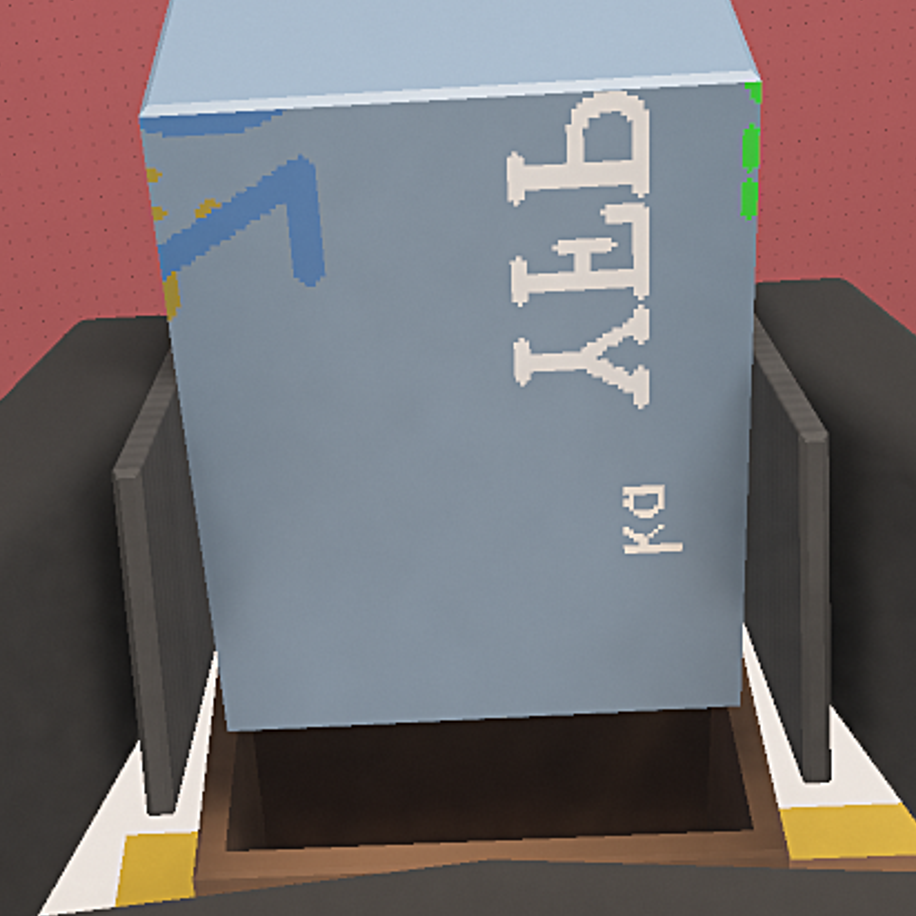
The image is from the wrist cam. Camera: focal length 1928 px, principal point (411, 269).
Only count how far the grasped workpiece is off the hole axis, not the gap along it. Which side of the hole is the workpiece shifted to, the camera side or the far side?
The camera side, 1 mm.

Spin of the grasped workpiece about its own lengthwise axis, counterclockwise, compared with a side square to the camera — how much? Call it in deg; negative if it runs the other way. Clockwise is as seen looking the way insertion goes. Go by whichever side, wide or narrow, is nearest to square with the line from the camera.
0.0

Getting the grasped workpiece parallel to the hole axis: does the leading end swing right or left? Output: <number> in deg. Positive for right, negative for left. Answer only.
-0.6
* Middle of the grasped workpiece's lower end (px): (478, 638)
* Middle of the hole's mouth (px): (483, 740)
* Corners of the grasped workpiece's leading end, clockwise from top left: (251, 577), (699, 554), (732, 706), (236, 731)
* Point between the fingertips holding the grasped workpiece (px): (467, 439)
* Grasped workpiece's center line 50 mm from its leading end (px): (448, 93)
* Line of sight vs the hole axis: 46.0°
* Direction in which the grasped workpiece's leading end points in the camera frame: [0.06, 0.86, 0.50]
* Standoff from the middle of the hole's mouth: 12 mm
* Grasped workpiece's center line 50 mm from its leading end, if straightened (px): (456, 93)
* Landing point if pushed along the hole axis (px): (483, 747)
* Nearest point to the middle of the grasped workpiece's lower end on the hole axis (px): (478, 631)
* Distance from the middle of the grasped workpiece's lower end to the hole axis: 1 mm
